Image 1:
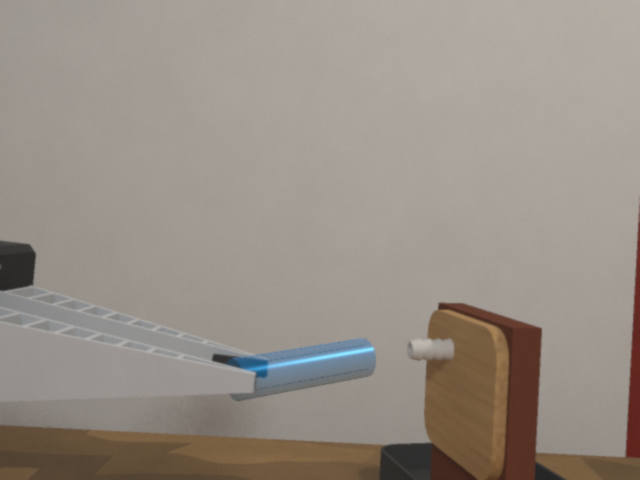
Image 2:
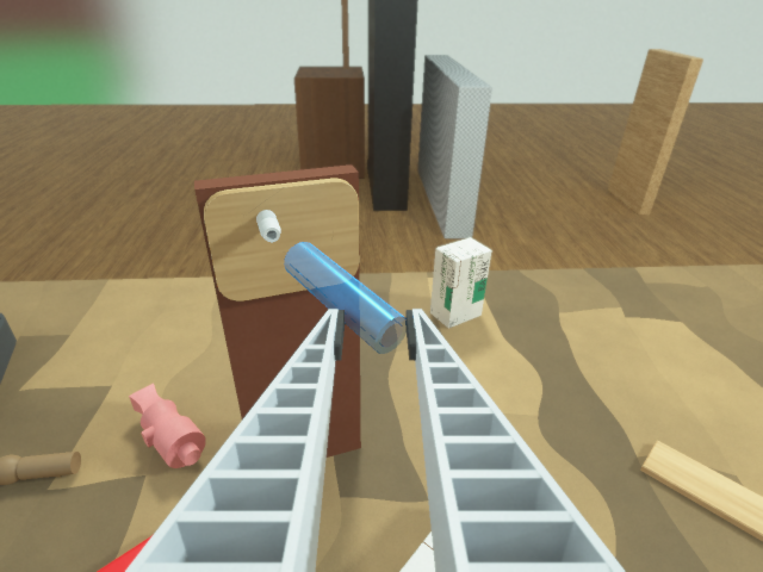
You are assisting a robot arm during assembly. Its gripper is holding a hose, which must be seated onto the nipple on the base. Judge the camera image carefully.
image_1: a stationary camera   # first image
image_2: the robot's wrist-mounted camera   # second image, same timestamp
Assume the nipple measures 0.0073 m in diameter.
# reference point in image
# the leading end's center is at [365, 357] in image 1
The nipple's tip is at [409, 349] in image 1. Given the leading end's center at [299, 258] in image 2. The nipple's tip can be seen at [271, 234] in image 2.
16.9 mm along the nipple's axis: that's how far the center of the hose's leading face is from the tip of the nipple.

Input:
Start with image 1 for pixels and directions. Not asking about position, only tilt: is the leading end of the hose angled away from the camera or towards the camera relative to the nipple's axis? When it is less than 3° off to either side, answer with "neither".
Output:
Away
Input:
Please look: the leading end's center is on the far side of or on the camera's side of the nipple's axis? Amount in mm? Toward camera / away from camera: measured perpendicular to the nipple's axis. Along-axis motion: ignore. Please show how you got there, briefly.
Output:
Image 1: leading end at [365, 357], nipple at [409, 349]
Image 2: leading end at [299, 258], nipple at [271, 234]
Let g be the gap along the axis, d the offset away from image 1's camera, and s the offset downward in image 1
s ≈ 2.4 mm
In image 1 it looks 14.0 mm out along the axis: 0.95 g + 0.32 d = 14.0
In image 2 it looks 5.9 mm across the axis (right is positive): -1.0 d - 0.02 s = 5.9
Solving: g = 16.7 mm, d = -5.9 mm
Answer: 5.9 mm to the camera's side
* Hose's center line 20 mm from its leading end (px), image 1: [311, 366]
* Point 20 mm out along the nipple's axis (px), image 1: [350, 349]
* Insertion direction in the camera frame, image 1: [0.97, 0.03, 0.22]
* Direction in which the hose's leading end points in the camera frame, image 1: [0.83, -0.07, 0.55]
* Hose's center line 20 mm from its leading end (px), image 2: [335, 287]
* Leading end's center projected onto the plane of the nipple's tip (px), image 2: [290, 235]
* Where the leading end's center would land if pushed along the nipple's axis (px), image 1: [416, 357]
